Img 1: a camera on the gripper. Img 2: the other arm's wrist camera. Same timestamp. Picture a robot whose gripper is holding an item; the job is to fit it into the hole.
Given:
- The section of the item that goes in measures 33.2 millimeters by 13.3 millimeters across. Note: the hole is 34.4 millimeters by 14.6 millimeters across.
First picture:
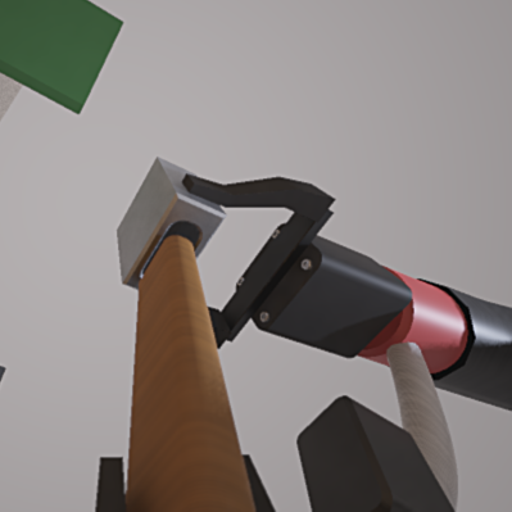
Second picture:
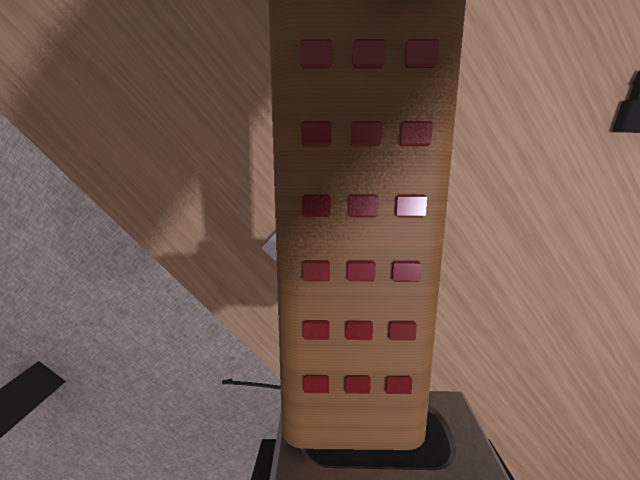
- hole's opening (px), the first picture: (170, 255)
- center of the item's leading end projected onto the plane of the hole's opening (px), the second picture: (351, 429)
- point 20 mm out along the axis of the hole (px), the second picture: (381, 365)
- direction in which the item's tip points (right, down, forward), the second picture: [0.00, 0.98, 0.20]
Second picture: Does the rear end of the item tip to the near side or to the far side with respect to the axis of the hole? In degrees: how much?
far side, 8.7 degrees
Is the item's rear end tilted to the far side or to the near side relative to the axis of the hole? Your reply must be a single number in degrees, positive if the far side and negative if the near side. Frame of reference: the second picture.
8.7
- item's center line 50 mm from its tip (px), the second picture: (358, 218)
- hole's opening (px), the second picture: (374, 430)
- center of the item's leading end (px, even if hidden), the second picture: (351, 426)
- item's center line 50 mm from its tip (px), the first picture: (170, 348)
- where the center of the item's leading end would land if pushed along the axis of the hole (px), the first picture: (164, 265)
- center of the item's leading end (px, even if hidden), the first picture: (164, 266)
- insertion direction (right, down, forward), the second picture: [0.00, 0.94, 0.35]
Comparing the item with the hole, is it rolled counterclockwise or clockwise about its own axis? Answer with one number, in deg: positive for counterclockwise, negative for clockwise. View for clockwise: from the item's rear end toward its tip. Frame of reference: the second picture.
0.4
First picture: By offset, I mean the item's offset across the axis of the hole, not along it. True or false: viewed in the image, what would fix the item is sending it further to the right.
True
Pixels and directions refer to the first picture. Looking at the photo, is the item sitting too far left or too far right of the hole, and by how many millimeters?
Too far left, 3.9 mm
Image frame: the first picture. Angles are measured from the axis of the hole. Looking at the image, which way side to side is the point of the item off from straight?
Right
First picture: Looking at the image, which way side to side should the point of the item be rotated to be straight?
Left
